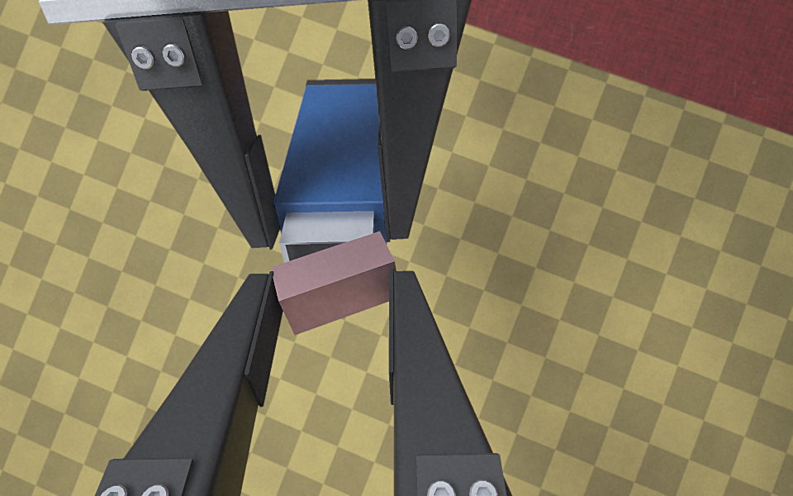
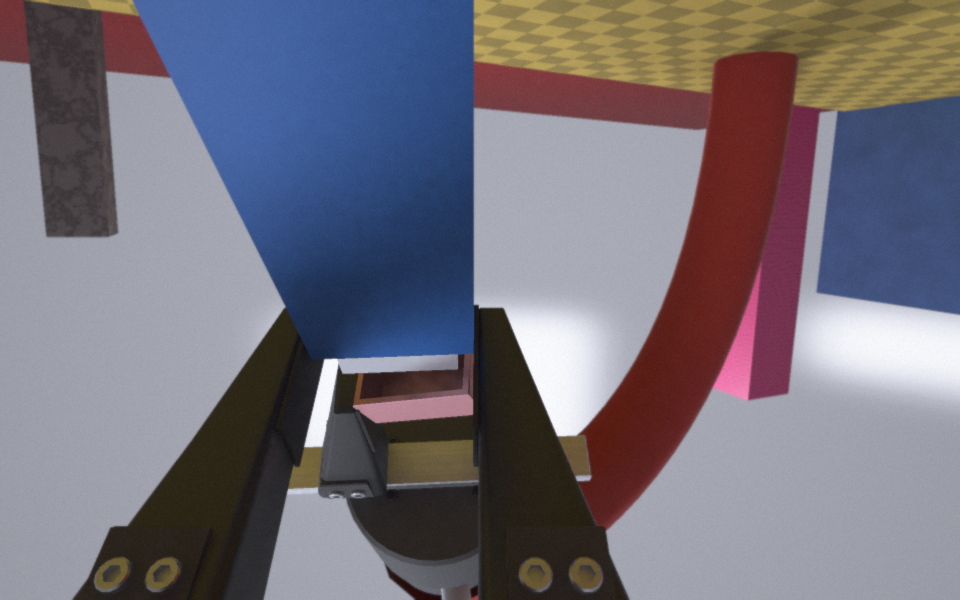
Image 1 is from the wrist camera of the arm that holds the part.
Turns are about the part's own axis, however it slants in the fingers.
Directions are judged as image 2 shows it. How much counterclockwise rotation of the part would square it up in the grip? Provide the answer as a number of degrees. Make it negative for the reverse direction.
+5.2
